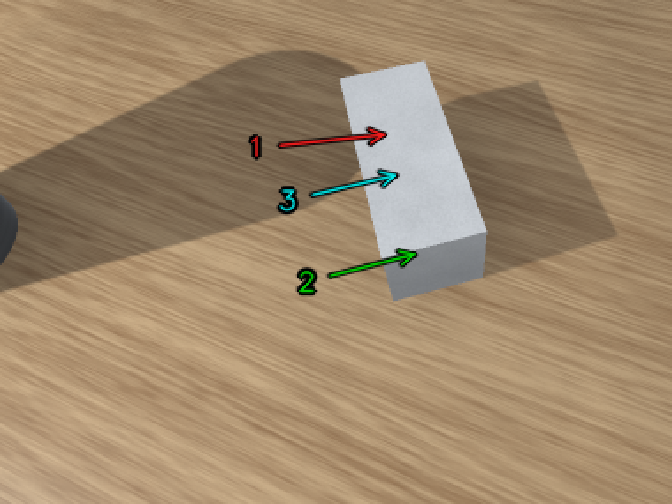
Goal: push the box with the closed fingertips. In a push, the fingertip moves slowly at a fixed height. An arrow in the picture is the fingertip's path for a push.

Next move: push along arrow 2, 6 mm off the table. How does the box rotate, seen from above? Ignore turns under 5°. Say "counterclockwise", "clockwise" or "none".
counterclockwise
